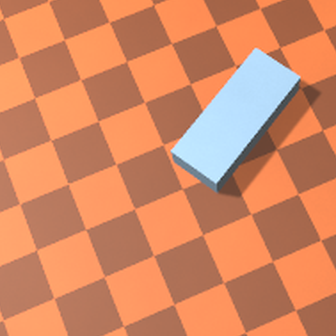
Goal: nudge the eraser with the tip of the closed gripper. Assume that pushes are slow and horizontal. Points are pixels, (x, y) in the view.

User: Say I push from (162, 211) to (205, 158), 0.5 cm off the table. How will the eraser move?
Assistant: It slides along with almost no turn.
